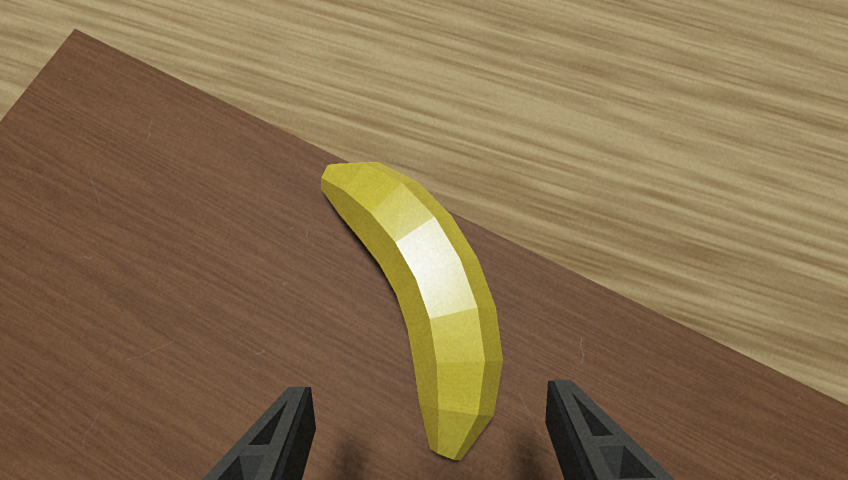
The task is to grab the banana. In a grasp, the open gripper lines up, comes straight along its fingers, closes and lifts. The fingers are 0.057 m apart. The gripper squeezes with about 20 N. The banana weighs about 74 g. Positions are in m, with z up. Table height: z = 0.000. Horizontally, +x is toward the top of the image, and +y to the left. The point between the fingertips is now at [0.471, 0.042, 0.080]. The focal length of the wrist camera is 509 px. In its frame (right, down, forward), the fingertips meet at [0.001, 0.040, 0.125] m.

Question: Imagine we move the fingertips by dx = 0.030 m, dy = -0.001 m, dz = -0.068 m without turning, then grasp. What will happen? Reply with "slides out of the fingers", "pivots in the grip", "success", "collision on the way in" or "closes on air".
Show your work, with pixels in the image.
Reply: Open fingertips: [359, 315] and [505, 311]
Their height above the table: 0.011 m
Way in: clear.
The fingers overlap it by 0.026 m from their tips.
Width at the pads: 0.036 m
Once gripped, the pads press on it about 10° from head-on.
Weight: about 74 g
Center of mass: [424, 282]
The pads can hold that.
Answer: success
